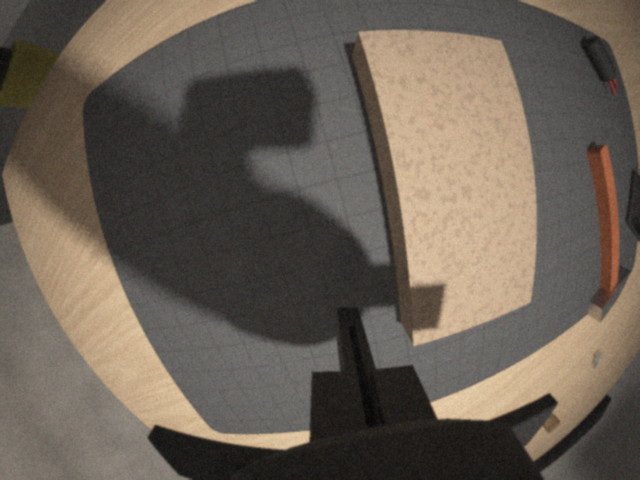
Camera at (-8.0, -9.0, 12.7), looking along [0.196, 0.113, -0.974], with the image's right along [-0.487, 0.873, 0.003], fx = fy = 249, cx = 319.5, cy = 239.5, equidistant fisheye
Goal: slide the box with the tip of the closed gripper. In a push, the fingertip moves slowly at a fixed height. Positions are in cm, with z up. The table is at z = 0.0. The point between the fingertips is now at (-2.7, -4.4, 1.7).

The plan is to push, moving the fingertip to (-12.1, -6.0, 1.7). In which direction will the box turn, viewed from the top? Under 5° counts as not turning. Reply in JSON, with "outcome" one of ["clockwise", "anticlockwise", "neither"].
{"outcome": "clockwise"}
